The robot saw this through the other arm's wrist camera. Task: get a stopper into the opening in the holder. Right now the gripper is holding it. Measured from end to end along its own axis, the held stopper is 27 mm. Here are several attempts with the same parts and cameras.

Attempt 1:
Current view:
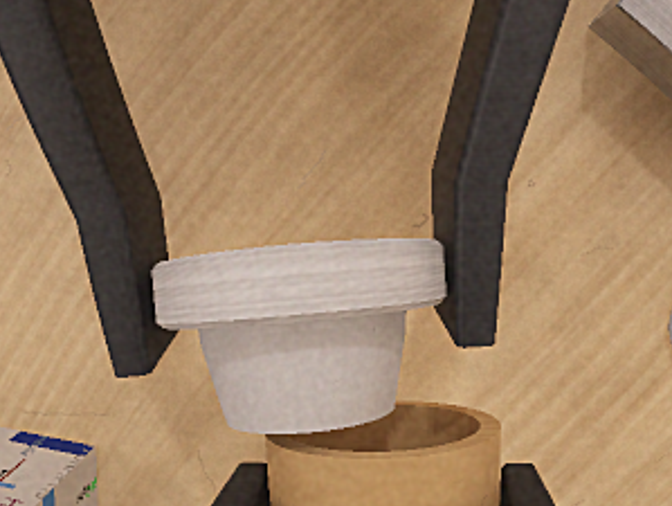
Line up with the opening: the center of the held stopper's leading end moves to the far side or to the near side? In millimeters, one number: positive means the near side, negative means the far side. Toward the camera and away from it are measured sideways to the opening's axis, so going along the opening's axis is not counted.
-3.5

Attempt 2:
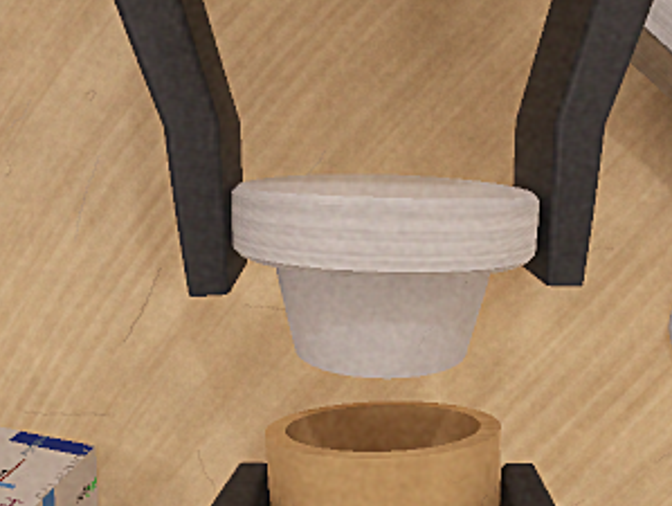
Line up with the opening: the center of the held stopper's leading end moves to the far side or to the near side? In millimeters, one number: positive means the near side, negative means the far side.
-3.3

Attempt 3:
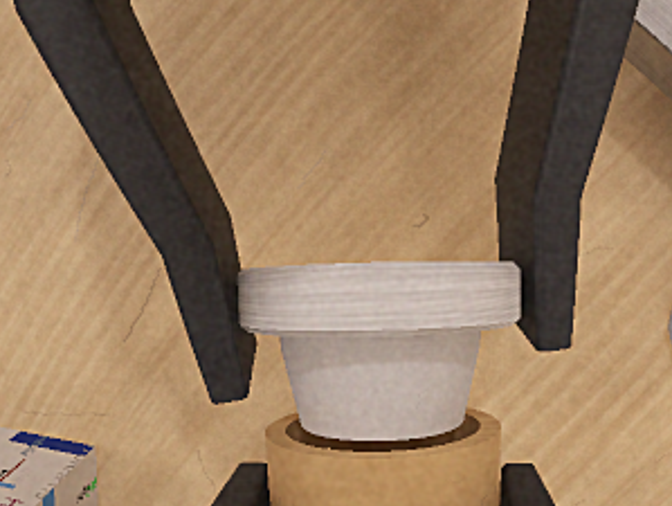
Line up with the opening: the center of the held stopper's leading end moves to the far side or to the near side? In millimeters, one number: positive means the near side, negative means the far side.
0.0
